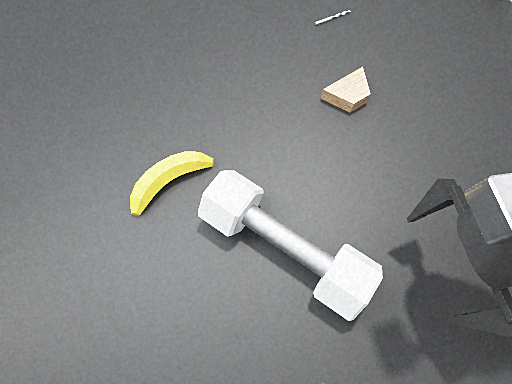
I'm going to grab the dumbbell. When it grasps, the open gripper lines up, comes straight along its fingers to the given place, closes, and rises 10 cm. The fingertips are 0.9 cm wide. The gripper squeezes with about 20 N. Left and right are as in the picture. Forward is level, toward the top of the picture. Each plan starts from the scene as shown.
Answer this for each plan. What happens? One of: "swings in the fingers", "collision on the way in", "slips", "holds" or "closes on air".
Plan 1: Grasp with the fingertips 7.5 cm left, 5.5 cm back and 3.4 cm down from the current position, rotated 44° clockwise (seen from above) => collision on the way in
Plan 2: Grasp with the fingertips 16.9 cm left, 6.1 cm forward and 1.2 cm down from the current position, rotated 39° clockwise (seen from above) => slips
